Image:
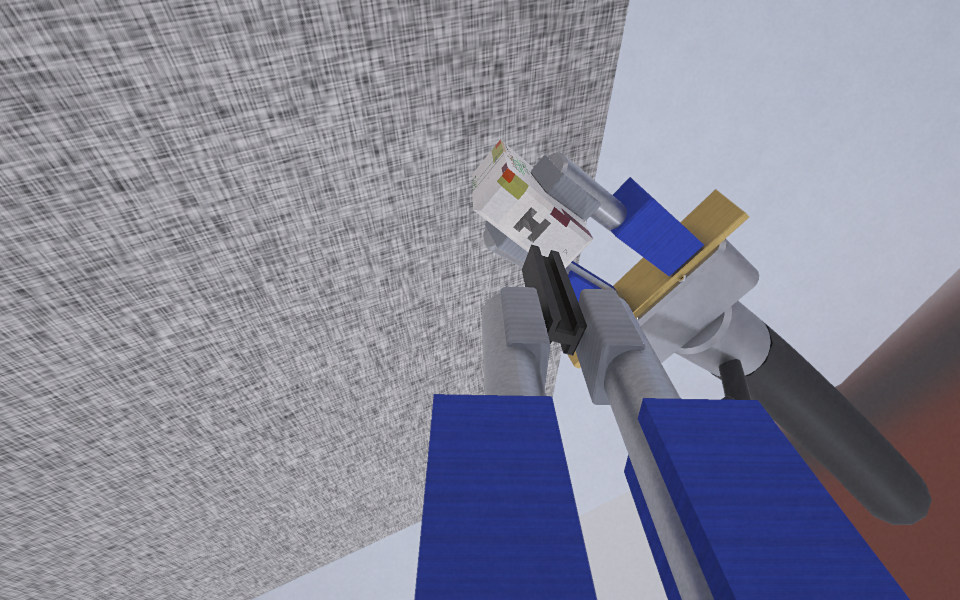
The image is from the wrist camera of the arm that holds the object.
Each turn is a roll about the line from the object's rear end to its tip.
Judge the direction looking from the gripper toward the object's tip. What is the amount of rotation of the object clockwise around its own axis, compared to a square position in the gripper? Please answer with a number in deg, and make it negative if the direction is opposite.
14.3
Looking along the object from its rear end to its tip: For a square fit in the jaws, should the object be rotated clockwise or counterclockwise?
Counterclockwise
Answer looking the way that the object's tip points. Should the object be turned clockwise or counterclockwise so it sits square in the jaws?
Counterclockwise
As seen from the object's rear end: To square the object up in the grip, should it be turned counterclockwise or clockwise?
Counterclockwise
